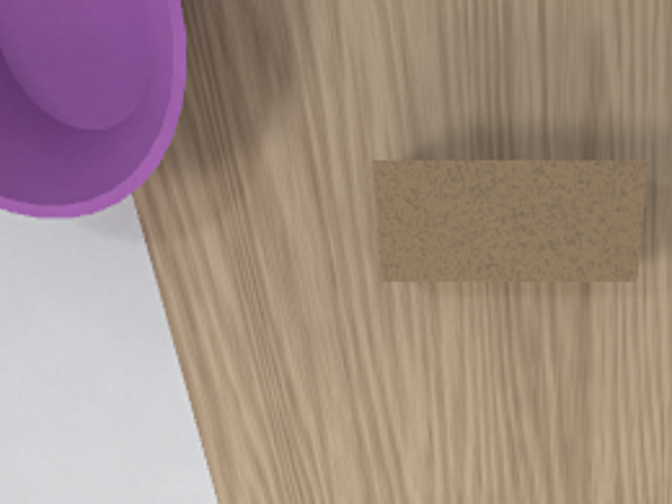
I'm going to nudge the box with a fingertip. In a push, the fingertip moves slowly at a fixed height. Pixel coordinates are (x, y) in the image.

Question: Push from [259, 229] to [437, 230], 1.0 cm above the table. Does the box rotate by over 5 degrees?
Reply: No
